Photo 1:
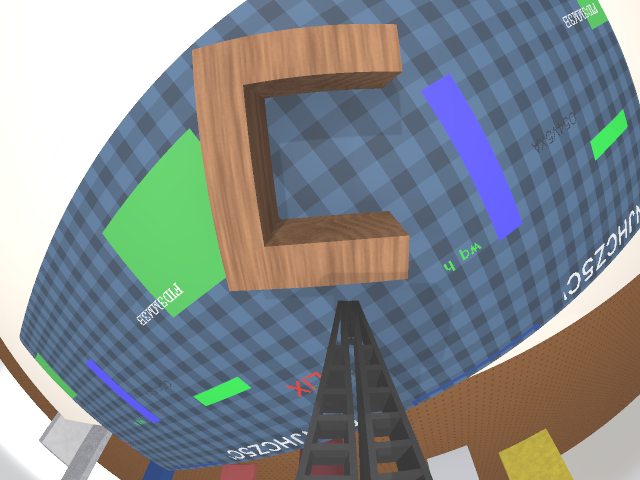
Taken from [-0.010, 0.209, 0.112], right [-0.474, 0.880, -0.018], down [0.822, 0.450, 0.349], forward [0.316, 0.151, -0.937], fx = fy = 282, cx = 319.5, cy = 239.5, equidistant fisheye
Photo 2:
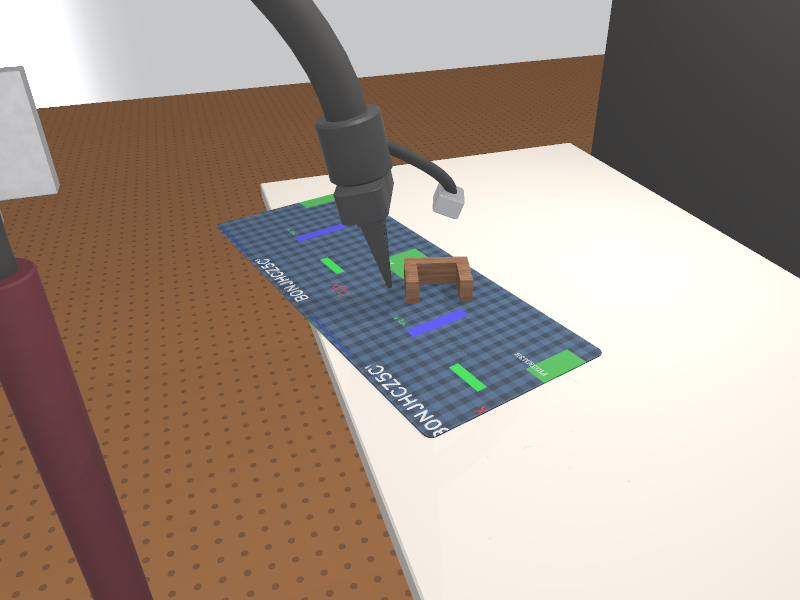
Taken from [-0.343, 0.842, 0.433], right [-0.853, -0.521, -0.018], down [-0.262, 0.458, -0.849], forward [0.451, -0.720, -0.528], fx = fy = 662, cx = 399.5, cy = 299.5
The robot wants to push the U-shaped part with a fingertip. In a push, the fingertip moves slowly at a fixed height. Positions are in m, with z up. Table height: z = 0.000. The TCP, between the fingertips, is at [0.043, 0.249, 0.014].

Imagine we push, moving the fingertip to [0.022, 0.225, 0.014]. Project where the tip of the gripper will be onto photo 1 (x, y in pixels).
[320, 238]

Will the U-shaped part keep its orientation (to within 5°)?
Yes
